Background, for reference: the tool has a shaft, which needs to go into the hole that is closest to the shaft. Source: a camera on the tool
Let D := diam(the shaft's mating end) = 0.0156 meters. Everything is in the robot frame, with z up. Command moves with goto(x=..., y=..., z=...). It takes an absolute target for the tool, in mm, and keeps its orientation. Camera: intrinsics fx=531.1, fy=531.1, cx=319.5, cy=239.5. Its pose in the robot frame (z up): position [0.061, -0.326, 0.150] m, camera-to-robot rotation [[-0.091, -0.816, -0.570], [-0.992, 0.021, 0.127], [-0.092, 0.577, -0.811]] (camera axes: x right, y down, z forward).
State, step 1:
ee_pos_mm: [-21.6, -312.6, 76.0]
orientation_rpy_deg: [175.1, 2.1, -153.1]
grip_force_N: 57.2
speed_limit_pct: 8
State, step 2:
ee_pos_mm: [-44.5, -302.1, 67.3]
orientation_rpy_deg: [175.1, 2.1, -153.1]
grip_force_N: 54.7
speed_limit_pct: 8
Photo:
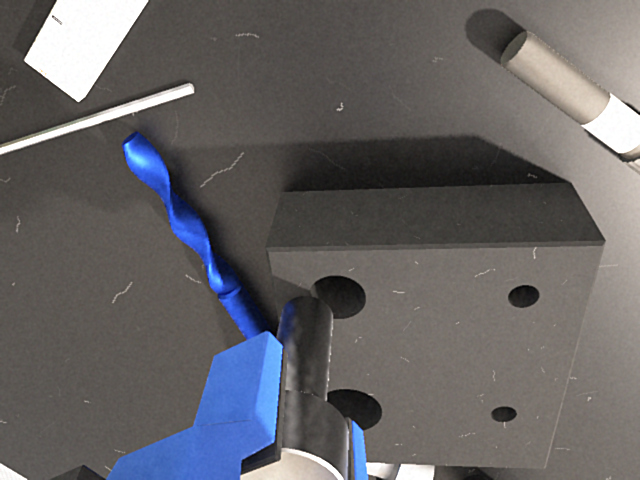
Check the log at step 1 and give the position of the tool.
[-21.6, -312.6, 76.0]

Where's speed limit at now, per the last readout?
8%

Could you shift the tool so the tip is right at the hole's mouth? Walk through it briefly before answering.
Now at [-44.5, -302.1, 67.3]
Move by [5.3, -9.2, -0.6]
x: -44.5 + 5.3 = -39.2
y: -302.1 - 9.2 = -311.3
z: 67.3 - 0.6 = 66.7
=> goto(x=-39.2, y=-311.3, z=66.7)

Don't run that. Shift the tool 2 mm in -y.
goto(x=-44.5, y=-304.1, z=67.3)
